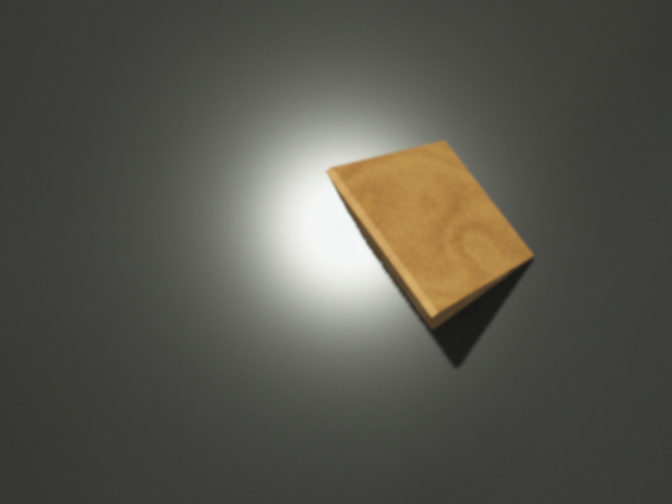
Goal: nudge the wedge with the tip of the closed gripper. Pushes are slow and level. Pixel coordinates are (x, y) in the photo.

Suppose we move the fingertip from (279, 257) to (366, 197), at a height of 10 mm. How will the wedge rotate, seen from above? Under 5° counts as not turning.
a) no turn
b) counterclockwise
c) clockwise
c
